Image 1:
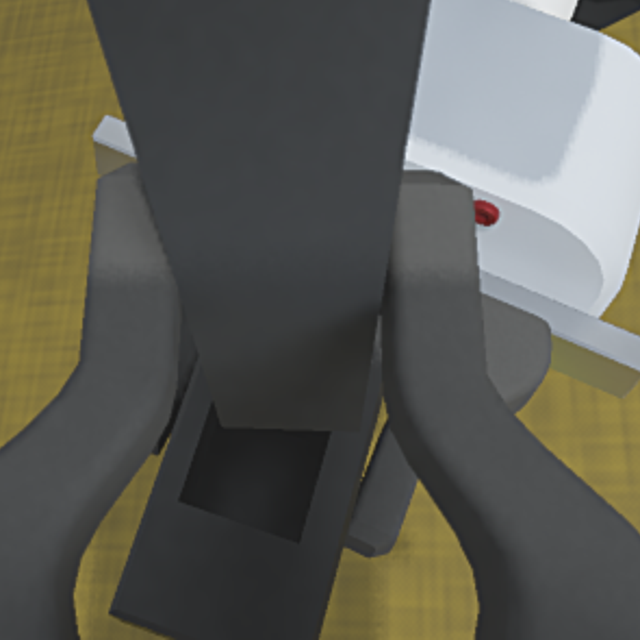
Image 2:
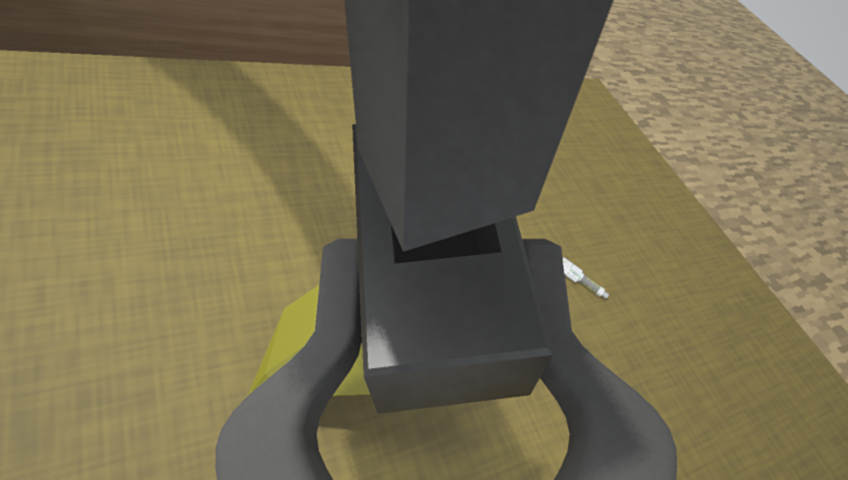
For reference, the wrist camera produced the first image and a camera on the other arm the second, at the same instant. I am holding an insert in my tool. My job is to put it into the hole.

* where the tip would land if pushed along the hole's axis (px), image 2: (440, 261)
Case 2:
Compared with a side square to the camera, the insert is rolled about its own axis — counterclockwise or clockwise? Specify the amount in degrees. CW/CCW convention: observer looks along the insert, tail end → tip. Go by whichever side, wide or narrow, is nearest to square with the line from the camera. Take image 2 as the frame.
28 degrees counterclockwise
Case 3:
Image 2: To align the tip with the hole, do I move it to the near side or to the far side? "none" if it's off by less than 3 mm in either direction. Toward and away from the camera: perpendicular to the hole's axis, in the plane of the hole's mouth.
far side
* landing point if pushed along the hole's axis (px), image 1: (285, 399)
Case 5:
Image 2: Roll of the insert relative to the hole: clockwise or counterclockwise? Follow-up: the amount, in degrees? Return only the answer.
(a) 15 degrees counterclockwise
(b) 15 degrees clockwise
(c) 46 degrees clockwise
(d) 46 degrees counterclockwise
a
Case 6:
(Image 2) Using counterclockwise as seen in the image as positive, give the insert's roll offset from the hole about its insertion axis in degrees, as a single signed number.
15
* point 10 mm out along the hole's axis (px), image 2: (441, 176)
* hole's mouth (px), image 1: (257, 459)
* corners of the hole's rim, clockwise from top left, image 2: (386, 180), (482, 171), (501, 252), (394, 263)
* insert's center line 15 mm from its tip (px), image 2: (453, 88)
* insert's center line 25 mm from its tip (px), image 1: (288, 297)
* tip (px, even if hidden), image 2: (442, 183)
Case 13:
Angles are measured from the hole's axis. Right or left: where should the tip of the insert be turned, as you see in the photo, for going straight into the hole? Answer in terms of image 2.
right
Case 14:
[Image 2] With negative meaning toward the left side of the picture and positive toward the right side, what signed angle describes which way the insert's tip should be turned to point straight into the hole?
+4°
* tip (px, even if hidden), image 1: (292, 363)
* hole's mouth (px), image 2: (441, 214)
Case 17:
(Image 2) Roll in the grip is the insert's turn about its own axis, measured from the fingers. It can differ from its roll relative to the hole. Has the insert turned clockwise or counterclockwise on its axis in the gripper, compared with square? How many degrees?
1 degree clockwise
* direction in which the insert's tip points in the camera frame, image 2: [-0.05, 0.56, 0.83]
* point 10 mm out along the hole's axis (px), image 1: (259, 445)
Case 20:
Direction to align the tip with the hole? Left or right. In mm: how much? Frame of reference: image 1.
4 mm left
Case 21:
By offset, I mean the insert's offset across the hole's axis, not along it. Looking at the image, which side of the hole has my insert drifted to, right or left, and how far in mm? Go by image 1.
Right, 4 mm
